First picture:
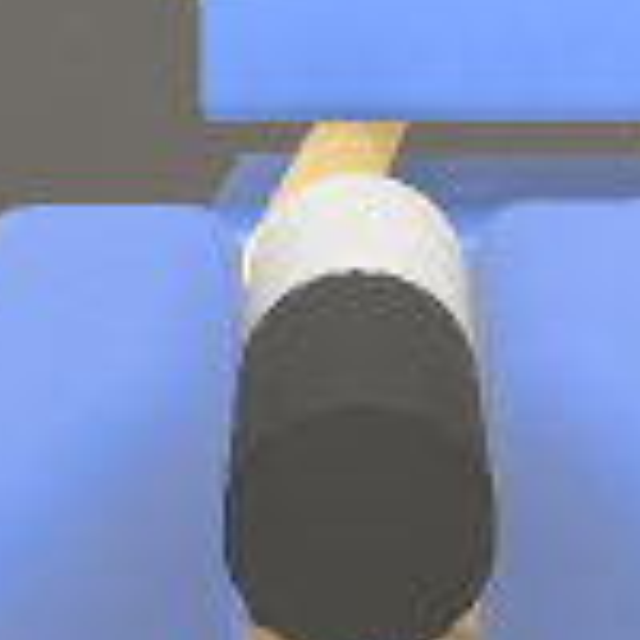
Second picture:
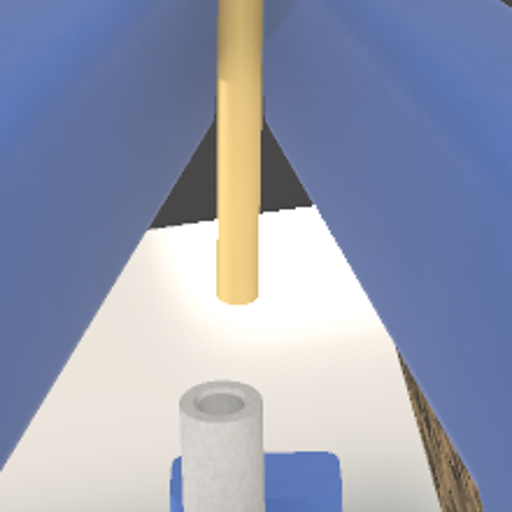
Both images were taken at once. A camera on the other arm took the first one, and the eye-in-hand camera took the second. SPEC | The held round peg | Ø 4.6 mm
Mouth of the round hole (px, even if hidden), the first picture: (356, 279)
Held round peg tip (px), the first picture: (292, 267)
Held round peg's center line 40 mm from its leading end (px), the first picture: (360, 126)
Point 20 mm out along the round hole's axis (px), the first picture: (355, 181)
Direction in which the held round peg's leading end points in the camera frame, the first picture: [-0.05, 0.28, -0.96]
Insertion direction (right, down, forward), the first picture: [0.03, 0.31, -0.95]
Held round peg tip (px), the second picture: (237, 294)
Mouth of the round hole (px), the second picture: (220, 401)
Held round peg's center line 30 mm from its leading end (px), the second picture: (240, 36)
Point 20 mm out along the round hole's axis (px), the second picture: (215, 230)
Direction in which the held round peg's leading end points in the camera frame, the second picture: [-0.01, 0.95, 0.32]
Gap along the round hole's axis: 11.2 mm
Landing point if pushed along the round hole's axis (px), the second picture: (240, 387)
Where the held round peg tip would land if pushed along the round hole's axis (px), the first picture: (288, 328)
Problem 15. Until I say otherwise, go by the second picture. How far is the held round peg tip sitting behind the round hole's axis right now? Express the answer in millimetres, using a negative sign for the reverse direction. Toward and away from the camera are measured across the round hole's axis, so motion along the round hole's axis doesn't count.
2.8
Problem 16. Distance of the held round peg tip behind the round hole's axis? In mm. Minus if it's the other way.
2.8
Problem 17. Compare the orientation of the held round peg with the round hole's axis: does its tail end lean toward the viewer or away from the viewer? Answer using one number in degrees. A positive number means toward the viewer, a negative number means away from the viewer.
5
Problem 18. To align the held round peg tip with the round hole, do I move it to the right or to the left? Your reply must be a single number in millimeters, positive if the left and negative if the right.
2.2
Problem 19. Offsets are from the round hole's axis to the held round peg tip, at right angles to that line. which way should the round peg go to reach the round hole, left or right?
left
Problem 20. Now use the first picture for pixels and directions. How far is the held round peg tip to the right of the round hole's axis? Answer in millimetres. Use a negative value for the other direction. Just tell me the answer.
-2.9
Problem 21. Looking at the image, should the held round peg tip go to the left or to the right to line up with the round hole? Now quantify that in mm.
Right, 2.9 mm
